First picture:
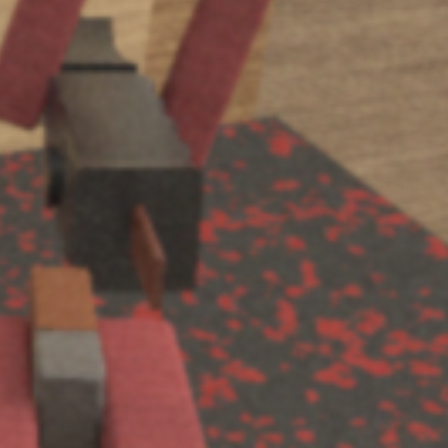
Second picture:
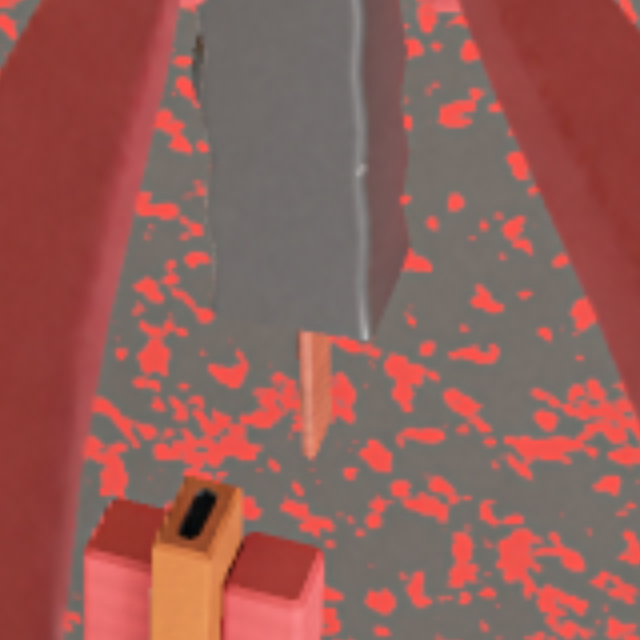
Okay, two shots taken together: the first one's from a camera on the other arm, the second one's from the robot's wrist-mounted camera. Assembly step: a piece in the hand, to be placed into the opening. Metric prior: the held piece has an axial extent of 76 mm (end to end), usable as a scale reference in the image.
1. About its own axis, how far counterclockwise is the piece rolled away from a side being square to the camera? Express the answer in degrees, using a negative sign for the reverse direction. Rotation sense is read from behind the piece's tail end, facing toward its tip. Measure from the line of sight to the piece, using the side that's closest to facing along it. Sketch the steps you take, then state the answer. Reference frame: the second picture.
Across its tip, its midline runs from x=310, y=434 to x=323, y=437
Square to the camera, that would run from x=310, y=435 to x=324, y=435
So it's rolled about 17° clockwise
Answer: -17
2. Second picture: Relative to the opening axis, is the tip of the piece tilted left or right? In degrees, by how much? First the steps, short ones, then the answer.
Tip at x=317, y=435
30 mm back along its center line: x=305, y=85
If it were straight, that would be at x=332, y=81
The difference has a component of 26.7 px left
At about 14.28 px/mm, that's 26.7 / 14.28 = 1.9 mm
Its tail end leans asin(1.9 / 30) = 4° that way, so its tip points right
Answer: right, 4°
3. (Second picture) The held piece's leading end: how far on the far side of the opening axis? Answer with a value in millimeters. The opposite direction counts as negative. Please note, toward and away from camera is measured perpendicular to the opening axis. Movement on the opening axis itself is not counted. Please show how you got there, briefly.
The second picture: tip at x=317, y=435, opening at x=197, y=513
The first picture: tip at x=157, y=283, opening at x=56, y=317
Let g be the gap along the axis, d the offset away from the second picture's camera, and s the offset to the right in the second picture
s ≈ 8.9 mm
In the second picture it looks 5.9 mm out along the axis: 0.77 g + 0.63 d - 0.02 s = 5.9
In the first picture it looks 2.0 mm out along the axis: 0.34 g - 0.86 d - 0.38 s = 2.0
Solving: g = 9.8 mm, d = -2.4 mm
Answer: -2.4
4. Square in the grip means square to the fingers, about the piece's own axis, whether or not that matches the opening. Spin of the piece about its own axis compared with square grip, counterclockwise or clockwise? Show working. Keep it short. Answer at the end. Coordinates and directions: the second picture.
Across its tip, its midline runs from x=310, y=434 to x=323, y=437
Square in the fingers, that would run from x=310, y=435 to x=324, y=435
So it's rolled about 18° clockwise
Answer: clockwise
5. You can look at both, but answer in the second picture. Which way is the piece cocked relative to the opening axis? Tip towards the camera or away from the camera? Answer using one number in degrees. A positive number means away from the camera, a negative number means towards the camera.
1
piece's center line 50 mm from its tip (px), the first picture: x=95, y=126
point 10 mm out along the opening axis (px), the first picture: x=52, y=279
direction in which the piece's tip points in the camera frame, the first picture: [0.02, 0.36, -0.93]
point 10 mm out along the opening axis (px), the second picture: x=200, y=406
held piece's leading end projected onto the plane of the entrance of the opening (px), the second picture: x=312, y=541
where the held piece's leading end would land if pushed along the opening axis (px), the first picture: x=167, y=321
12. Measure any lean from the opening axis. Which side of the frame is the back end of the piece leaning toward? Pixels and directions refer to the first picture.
Left
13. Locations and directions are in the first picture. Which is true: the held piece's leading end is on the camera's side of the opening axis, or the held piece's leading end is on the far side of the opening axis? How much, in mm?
far side, 2.1 mm
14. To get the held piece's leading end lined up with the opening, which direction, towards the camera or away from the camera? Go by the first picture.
towards
